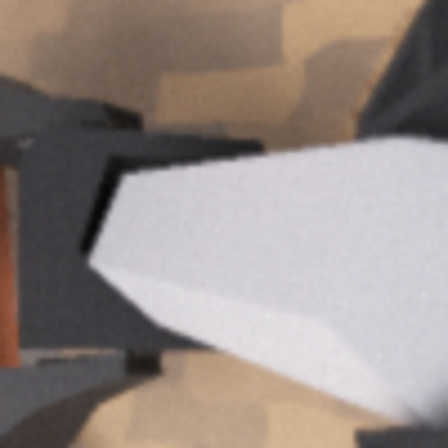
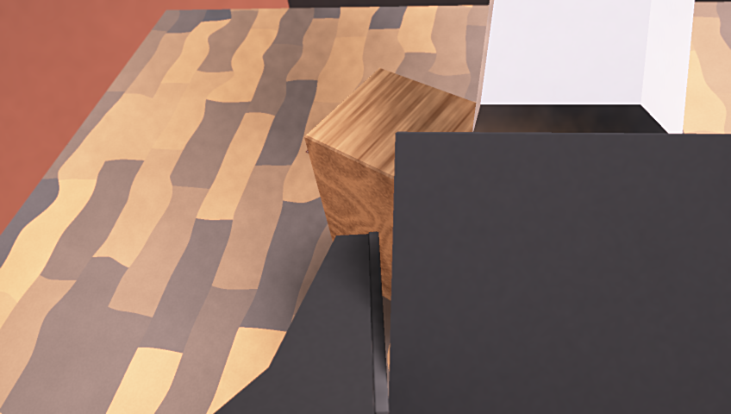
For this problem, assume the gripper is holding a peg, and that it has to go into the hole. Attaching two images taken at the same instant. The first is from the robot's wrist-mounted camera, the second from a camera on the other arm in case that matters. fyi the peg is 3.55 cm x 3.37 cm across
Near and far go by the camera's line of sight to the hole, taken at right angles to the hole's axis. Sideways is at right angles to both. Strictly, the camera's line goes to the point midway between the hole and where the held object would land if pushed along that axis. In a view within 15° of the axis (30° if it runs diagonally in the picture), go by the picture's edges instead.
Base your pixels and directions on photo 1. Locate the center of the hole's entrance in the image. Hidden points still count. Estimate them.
(157, 227)
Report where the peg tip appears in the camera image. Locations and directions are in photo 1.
(165, 244)
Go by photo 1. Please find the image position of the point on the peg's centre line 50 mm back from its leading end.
(227, 252)
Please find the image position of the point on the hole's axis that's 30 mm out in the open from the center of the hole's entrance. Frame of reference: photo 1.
(191, 212)
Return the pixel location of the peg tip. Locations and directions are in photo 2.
(564, 133)
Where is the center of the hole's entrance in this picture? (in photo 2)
(534, 173)
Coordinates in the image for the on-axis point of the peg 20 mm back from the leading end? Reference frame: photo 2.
(576, 23)
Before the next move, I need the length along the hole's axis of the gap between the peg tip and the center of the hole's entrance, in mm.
7 mm
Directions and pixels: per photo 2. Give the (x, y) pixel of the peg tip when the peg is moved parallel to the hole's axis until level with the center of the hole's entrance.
(564, 173)
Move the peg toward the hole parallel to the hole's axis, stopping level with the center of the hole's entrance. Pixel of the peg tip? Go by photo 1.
(157, 247)
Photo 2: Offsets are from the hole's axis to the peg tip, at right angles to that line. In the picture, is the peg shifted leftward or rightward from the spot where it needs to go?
It's shifted rightward.
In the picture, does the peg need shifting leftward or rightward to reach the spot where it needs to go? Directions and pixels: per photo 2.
It needs shifting leftward.
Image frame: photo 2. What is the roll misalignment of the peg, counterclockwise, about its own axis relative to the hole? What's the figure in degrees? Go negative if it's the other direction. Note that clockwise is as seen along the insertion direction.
-3
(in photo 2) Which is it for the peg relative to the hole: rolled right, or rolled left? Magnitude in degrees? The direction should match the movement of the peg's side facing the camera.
left, 3°
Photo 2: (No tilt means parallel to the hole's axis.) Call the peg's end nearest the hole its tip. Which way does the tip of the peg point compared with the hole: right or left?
Left
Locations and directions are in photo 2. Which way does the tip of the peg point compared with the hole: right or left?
Left
